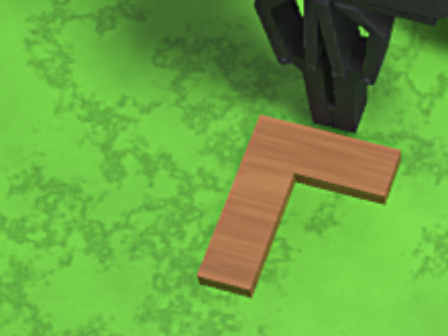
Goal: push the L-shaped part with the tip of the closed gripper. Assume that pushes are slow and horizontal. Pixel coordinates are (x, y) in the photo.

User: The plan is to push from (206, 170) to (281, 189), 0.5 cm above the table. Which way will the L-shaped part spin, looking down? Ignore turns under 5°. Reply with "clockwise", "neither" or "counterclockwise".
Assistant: neither
